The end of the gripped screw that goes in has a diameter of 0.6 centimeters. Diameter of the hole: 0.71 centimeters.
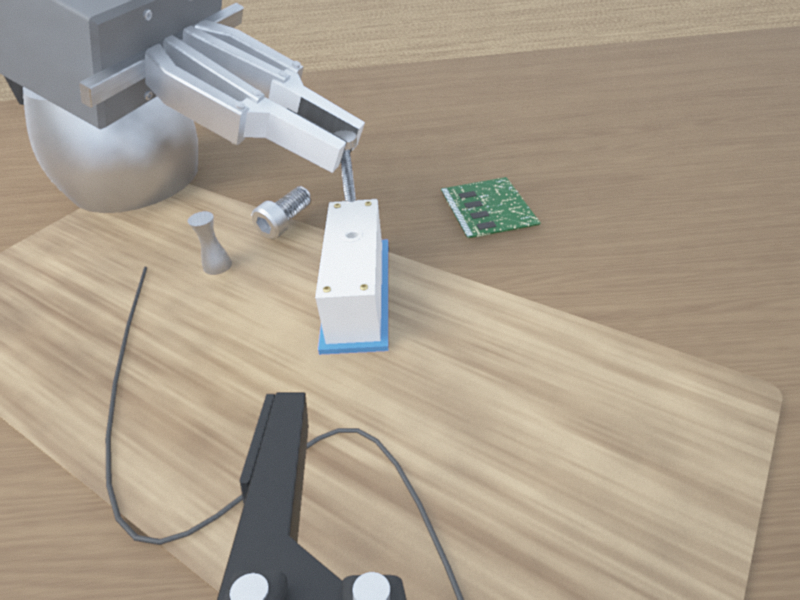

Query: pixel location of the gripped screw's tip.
[350, 200]
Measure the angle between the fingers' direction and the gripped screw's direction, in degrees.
67.1
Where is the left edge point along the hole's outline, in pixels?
[346, 235]
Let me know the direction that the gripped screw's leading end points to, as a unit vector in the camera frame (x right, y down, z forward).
[0.05, 0.72, 0.70]
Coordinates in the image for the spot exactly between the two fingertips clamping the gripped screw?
[348, 147]
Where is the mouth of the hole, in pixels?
[352, 234]
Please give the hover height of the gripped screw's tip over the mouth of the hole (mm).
15
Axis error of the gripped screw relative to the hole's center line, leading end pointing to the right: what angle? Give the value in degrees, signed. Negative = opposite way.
-1.2
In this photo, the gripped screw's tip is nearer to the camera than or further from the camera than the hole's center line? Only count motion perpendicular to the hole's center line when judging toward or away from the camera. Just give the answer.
further
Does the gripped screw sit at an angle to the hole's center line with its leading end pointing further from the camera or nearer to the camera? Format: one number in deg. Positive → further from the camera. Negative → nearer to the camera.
1.7
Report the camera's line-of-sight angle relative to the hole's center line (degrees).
55.5
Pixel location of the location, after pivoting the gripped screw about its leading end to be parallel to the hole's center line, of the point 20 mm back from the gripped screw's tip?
[346, 169]
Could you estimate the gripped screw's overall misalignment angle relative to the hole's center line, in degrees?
2.1
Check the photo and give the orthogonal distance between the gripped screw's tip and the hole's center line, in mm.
12
